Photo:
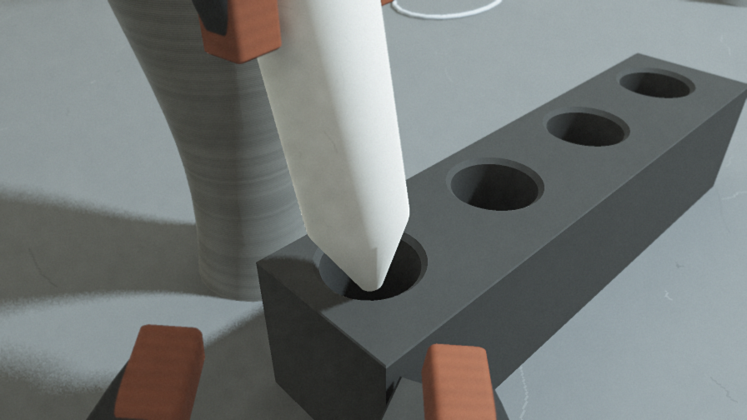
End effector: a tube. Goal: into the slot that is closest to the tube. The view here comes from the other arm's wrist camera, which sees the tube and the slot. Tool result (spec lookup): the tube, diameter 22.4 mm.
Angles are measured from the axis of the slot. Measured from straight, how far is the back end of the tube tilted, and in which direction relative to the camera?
3°, toward the camera
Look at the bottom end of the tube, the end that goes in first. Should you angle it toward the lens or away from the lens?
toward
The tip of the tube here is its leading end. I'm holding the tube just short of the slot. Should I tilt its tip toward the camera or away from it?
Toward the camera.
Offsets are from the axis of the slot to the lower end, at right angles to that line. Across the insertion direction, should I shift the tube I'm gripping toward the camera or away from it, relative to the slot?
I should shift it away from the camera.
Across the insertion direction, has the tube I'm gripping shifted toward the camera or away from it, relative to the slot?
It has shifted toward the camera.
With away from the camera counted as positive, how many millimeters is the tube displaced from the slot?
-8.6 mm
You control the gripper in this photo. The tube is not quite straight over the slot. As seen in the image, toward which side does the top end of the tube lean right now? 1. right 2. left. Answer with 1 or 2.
2
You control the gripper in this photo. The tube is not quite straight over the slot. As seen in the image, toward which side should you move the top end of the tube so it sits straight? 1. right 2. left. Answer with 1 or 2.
1
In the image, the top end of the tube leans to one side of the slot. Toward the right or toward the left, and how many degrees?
Toward the left, 8°
